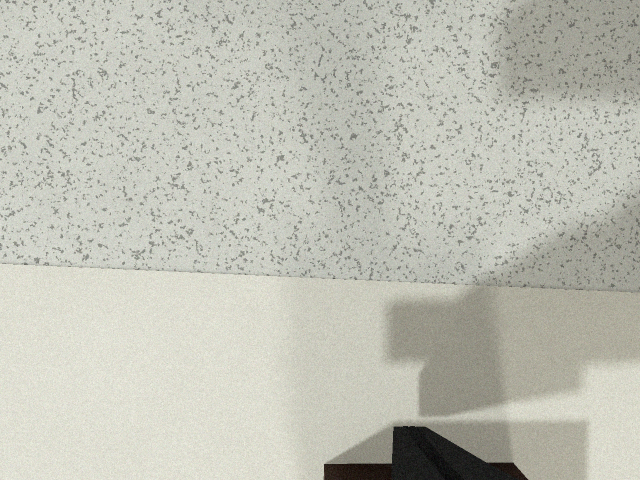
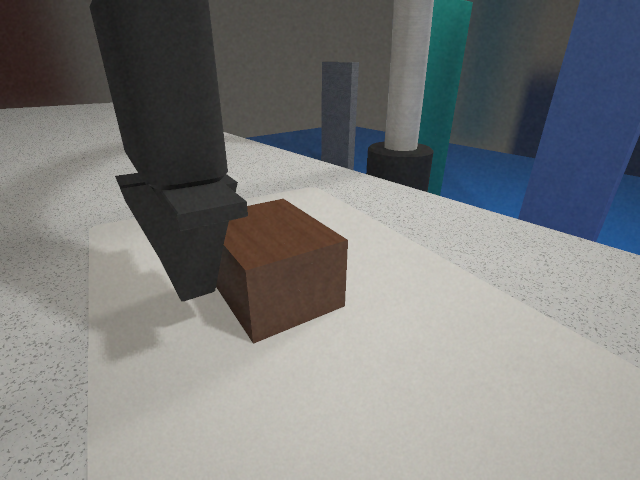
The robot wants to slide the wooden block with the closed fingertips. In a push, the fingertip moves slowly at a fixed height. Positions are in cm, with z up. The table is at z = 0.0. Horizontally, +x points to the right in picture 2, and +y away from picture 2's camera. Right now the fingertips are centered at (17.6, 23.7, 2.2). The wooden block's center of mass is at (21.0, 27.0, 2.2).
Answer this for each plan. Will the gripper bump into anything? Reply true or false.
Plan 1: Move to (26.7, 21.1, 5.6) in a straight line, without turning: true
